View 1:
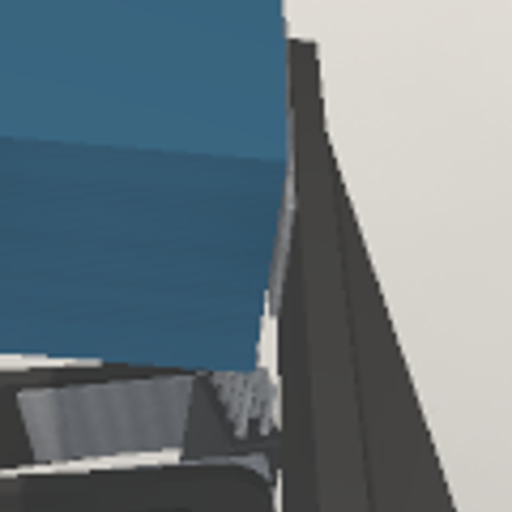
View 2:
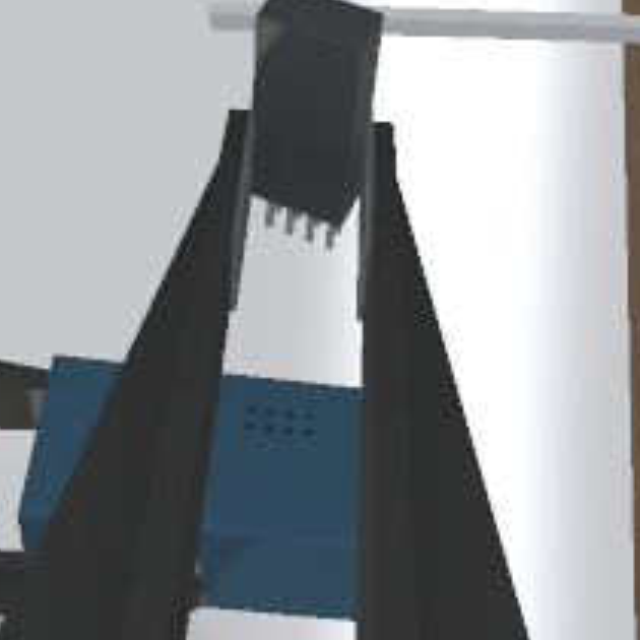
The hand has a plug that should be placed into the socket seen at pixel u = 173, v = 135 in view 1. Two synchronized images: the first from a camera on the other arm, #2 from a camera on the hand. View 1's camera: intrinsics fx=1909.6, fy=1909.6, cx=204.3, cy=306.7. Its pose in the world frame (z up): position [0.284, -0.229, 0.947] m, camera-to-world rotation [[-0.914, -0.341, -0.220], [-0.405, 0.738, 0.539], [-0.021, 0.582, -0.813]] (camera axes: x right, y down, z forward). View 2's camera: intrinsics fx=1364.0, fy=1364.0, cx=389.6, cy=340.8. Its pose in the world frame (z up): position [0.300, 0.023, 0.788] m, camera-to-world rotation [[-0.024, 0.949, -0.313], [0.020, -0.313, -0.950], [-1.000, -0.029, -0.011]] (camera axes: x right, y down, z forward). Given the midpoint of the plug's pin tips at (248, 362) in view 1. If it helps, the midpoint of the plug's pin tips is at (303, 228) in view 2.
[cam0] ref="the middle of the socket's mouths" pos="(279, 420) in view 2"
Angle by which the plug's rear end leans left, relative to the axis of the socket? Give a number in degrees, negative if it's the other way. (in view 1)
2

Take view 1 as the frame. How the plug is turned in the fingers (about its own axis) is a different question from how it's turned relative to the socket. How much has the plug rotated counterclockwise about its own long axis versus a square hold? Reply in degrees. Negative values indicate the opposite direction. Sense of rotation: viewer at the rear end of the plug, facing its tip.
-20

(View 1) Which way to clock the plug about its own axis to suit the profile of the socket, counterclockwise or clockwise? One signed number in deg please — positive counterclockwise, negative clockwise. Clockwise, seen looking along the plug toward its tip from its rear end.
19

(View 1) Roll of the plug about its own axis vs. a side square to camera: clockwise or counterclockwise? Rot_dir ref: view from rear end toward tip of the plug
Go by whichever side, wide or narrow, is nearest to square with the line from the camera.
Clockwise
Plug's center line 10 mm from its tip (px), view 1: (234, 435)
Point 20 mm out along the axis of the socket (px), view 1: (155, 301)
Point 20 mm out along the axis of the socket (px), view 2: (292, 329)
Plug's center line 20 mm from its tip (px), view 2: (312, 109)
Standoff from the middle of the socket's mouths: 27.0 mm
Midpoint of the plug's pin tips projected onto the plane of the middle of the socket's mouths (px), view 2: (285, 360)
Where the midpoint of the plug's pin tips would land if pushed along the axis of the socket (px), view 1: (282, 145)
